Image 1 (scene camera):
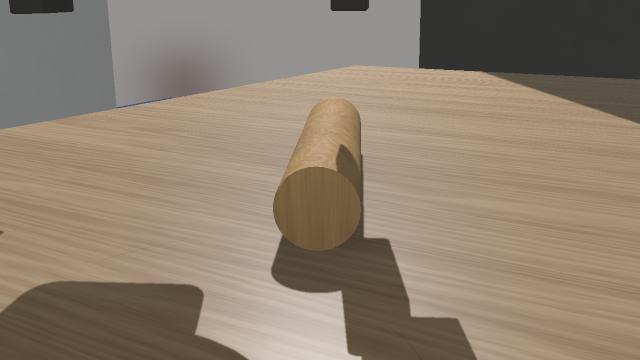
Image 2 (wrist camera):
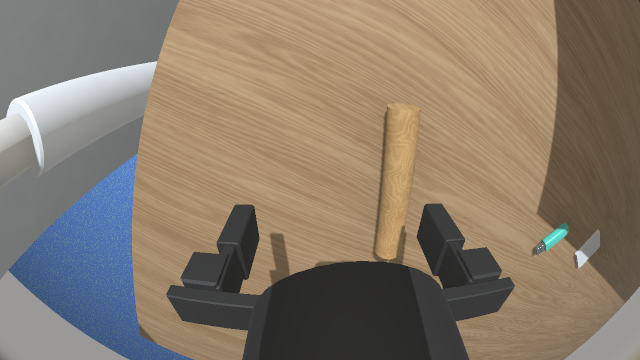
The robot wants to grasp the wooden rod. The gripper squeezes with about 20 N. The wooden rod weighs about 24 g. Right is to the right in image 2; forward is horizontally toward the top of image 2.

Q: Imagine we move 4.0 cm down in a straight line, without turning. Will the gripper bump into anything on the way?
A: Yes
